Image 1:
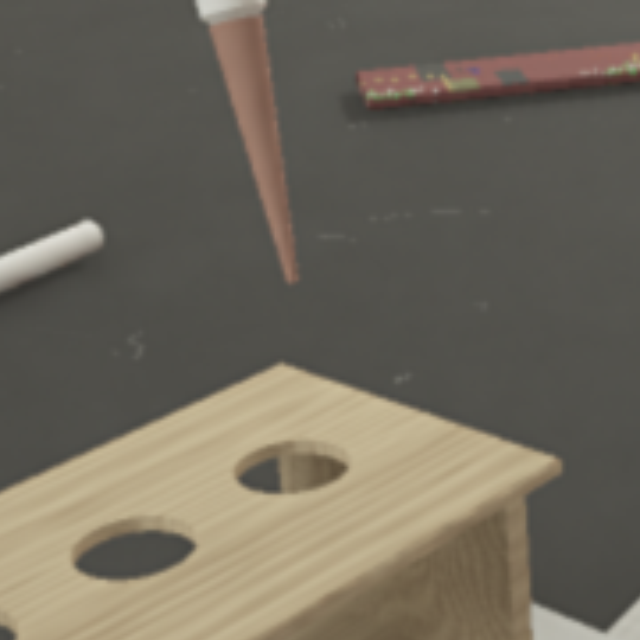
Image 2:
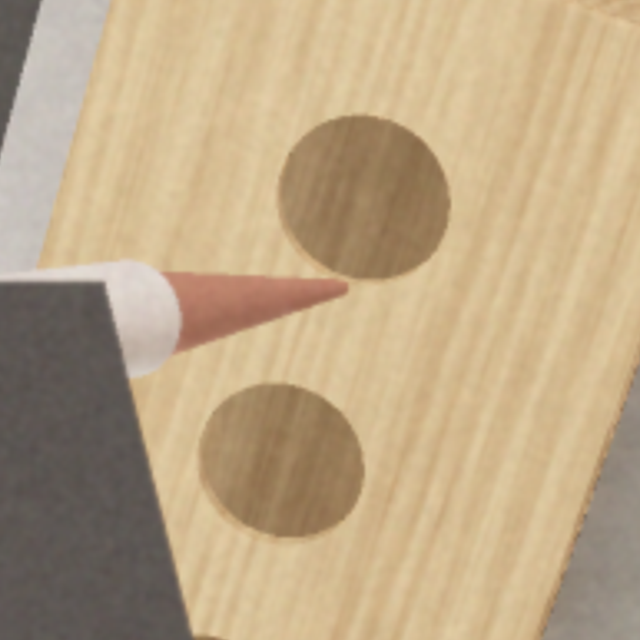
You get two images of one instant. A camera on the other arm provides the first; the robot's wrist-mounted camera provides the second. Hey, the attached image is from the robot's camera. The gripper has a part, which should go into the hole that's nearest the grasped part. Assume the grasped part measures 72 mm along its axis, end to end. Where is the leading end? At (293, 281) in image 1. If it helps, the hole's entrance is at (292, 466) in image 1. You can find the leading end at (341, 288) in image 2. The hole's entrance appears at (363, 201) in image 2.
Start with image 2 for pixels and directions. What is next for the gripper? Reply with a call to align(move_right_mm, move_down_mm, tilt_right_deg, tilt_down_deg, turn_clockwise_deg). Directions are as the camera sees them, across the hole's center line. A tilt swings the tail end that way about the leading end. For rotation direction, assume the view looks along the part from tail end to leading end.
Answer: align(-2.6, -0.3, 15, 10, 0)
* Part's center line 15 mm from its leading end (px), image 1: (260, 133)
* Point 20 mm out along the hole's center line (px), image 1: (273, 286)
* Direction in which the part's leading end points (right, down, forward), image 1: [0.21, 0.98, 0.03]
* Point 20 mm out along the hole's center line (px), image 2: (304, 277)
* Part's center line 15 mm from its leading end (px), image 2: (231, 304)
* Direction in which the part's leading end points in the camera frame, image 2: [0.47, -0.09, 0.88]
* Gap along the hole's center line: 0.0209 m
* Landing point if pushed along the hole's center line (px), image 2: (400, 207)
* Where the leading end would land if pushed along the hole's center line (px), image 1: (312, 471)
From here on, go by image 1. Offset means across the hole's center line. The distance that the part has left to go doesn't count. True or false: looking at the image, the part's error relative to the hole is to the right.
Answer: True
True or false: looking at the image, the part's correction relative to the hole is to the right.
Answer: False
